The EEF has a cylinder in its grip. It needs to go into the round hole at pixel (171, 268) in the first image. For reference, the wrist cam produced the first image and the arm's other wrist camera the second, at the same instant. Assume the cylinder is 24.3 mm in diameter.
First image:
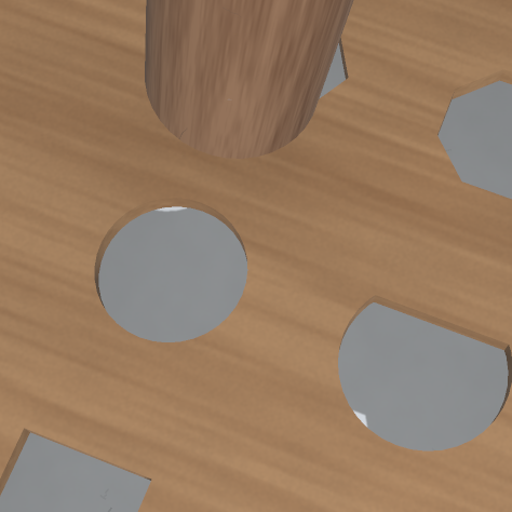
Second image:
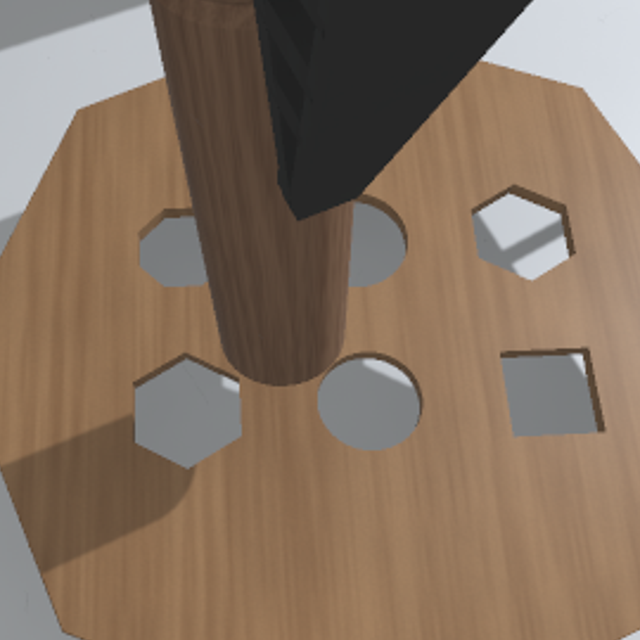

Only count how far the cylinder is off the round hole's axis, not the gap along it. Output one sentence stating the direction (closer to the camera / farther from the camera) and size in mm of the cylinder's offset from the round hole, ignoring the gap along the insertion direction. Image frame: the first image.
The cylinder is 15 mm farther from the camera.
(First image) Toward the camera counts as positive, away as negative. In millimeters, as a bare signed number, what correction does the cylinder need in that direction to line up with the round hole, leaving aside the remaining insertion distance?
15
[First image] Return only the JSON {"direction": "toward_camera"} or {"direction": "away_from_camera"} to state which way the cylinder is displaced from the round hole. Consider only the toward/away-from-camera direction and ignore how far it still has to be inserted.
{"direction": "away_from_camera"}
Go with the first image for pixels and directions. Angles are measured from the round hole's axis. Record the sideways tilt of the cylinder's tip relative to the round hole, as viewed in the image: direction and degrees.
Left, 8°
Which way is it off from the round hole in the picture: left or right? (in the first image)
Right
